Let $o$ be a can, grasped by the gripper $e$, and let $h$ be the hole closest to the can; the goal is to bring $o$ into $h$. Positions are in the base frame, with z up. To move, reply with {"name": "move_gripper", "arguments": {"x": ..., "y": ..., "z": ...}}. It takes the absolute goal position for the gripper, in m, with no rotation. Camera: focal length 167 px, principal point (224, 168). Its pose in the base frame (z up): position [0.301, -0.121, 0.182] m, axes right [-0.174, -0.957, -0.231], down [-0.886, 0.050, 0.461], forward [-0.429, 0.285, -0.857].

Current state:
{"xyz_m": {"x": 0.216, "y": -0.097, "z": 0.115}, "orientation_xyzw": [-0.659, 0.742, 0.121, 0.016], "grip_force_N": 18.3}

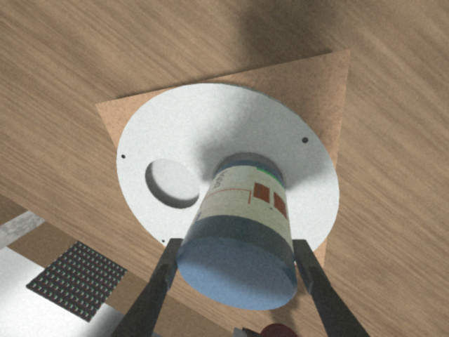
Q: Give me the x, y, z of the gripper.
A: {"x": 0.216, "y": -0.097, "z": 0.115}
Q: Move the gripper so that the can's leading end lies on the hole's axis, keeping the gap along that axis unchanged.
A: {"name": "move_gripper", "arguments": {"x": 0.215, "y": -0.096, "z": 0.115}}
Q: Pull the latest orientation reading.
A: [-0.659, 0.742, 0.121, 0.016]
